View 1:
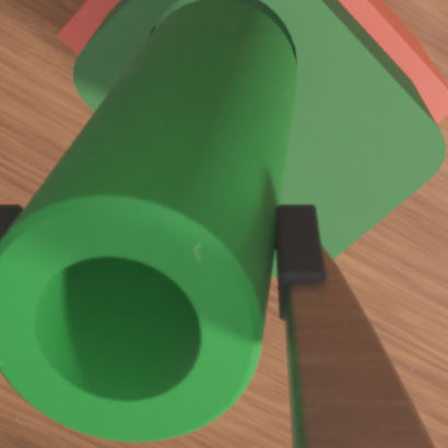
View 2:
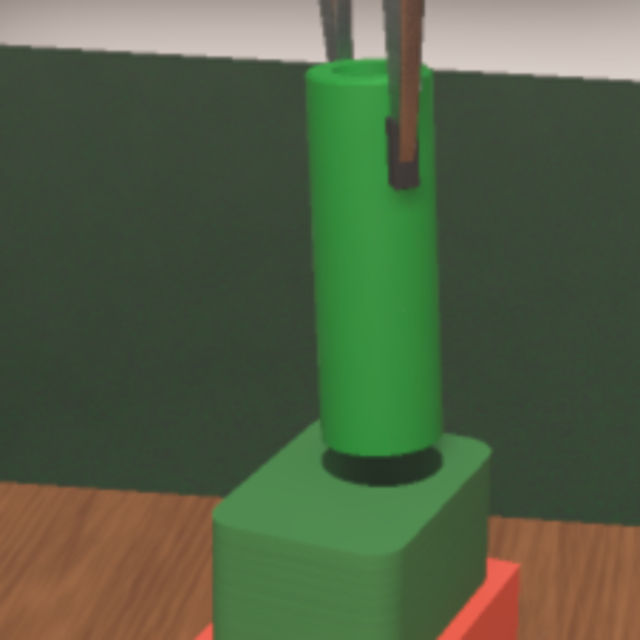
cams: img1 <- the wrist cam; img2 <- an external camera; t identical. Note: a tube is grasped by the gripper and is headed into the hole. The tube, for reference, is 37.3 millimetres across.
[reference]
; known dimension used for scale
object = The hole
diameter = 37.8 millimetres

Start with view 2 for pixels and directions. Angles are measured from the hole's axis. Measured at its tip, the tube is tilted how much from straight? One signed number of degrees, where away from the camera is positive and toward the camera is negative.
-3.7°

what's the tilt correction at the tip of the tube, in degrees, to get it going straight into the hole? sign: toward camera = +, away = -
-3.7°

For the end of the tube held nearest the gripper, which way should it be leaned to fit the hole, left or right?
right

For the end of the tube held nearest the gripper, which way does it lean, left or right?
left

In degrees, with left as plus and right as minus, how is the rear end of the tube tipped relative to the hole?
+3.0°
